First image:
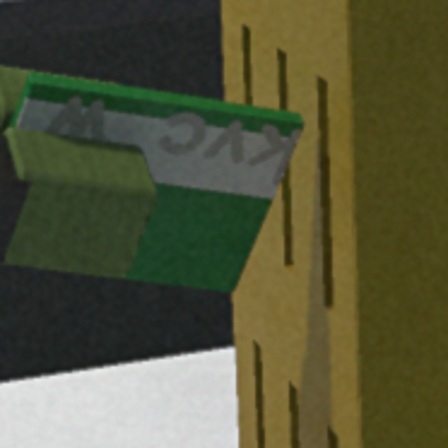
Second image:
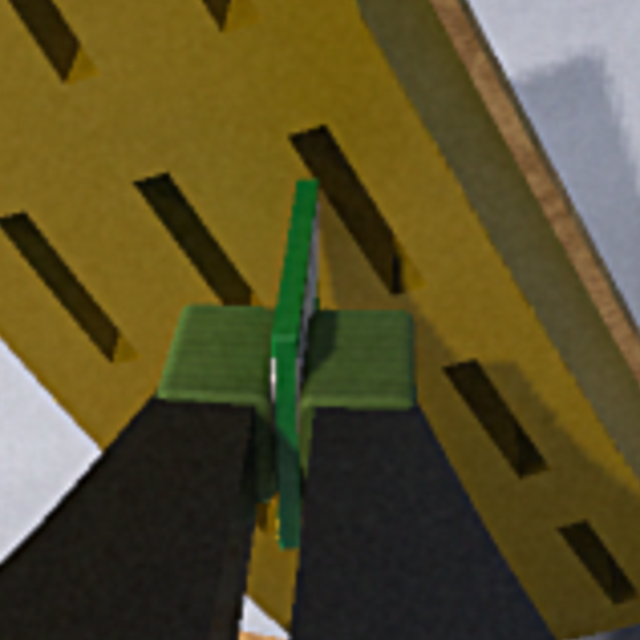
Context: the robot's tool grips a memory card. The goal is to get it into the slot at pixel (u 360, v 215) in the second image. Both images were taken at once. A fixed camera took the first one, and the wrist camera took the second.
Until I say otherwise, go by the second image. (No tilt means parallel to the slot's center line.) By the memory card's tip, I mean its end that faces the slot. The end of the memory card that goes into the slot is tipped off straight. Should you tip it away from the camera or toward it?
toward
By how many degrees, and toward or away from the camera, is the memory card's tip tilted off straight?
16 degrees, away from the camera.
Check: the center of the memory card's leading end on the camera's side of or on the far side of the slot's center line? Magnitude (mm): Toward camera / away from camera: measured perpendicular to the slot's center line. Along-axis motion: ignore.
Far side, 5 mm
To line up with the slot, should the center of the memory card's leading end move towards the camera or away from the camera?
Towards
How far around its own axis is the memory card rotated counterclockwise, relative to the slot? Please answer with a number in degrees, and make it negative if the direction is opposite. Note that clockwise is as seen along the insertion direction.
-24
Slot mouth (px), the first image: (325, 195)
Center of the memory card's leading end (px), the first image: (267, 204)
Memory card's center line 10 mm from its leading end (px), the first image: (185, 193)
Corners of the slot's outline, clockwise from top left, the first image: (316, 74), (327, 81), (334, 315), (324, 305)
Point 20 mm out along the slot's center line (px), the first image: (147, 210)
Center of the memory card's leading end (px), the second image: (308, 276)
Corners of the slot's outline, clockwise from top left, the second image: (286, 136), (325, 123), (428, 286), (391, 296)
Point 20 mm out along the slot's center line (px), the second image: (352, 351)
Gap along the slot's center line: 5 mm
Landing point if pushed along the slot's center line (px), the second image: (312, 244)
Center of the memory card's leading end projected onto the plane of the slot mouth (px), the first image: (310, 200)
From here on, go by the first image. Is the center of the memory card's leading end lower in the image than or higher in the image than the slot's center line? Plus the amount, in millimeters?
0 mm
